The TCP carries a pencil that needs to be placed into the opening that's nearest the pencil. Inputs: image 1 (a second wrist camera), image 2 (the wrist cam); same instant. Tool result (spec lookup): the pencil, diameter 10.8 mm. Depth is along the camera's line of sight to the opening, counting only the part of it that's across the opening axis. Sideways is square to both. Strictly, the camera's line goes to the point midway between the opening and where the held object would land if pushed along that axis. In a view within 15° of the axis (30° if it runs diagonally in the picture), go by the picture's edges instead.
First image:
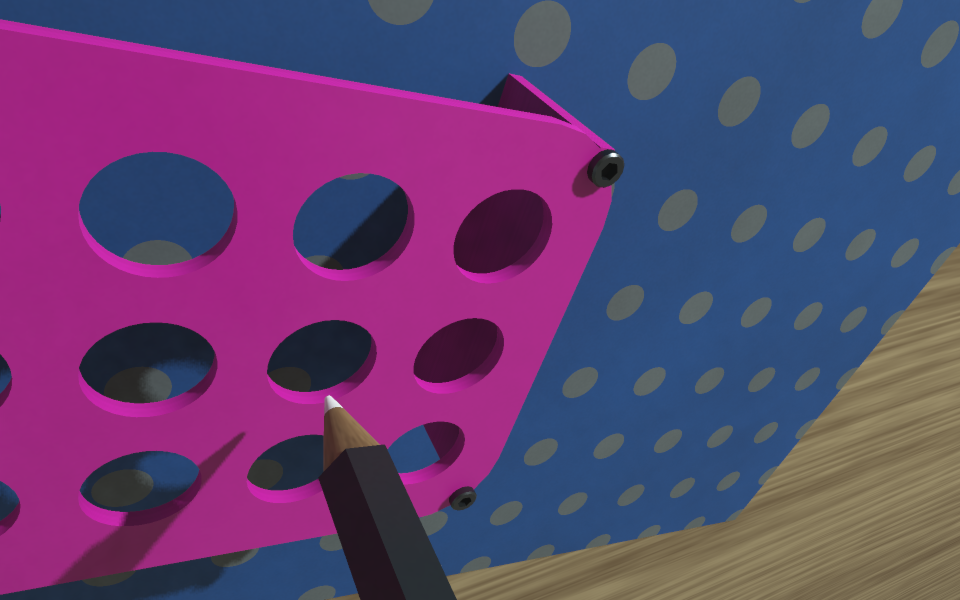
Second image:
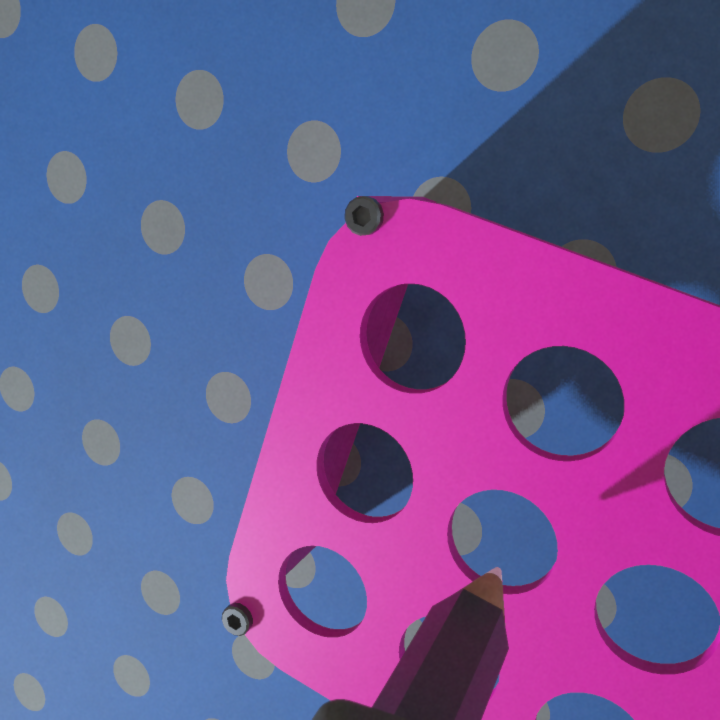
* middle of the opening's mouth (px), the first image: [323, 363]
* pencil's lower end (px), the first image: [328, 398]
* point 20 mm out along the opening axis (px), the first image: [360, 458]
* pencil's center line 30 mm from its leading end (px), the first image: [396, 566]
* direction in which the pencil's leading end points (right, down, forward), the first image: [-0.43, -0.55, 0.71]
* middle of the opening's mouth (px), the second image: [500, 542]
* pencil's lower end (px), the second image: [497, 570]
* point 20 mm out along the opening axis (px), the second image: [468, 605]
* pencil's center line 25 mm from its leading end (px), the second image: [446, 674]
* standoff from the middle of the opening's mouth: 8.0 mm
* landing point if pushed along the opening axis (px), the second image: [508, 547]
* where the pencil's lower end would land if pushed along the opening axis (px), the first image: [315, 363]
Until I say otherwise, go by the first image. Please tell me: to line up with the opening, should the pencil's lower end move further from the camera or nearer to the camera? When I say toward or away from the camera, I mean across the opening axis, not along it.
further
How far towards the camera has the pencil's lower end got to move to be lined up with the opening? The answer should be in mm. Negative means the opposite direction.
-0.7
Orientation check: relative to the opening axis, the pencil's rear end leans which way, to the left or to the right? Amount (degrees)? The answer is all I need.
right, 1 degree
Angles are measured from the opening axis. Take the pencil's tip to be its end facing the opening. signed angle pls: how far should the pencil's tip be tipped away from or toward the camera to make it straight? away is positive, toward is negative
-2°
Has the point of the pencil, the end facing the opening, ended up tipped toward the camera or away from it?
Away from it
